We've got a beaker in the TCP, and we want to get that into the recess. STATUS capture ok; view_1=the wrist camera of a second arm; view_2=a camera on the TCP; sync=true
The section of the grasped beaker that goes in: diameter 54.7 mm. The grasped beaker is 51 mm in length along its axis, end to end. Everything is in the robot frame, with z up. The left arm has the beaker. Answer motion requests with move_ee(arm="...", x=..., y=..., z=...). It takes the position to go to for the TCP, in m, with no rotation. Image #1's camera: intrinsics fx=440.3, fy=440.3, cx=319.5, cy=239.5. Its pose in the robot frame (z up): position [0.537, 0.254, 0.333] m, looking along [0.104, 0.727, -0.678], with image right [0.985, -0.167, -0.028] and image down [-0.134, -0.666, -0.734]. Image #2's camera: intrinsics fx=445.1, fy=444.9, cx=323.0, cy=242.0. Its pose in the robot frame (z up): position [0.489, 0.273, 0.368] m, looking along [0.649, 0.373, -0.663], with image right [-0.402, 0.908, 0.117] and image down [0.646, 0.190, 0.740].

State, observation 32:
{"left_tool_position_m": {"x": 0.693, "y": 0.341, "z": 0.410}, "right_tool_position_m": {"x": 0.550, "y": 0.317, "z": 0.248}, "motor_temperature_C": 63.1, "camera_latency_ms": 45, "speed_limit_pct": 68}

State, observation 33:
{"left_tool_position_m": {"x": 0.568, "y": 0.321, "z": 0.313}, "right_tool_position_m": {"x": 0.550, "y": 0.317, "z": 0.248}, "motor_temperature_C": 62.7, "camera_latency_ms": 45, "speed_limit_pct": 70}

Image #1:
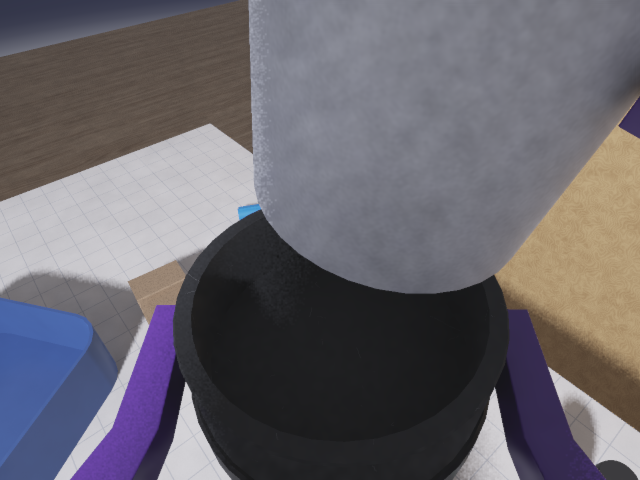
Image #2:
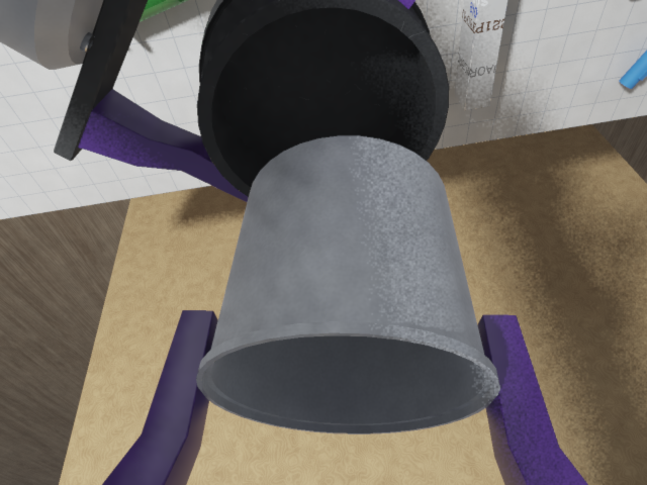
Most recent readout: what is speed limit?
70%

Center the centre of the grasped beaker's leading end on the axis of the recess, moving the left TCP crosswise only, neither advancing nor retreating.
move_ee(arm="left", x=0.555, y=0.311, z=0.313)

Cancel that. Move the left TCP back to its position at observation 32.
move_ee(arm="left", x=0.693, y=0.341, z=0.410)
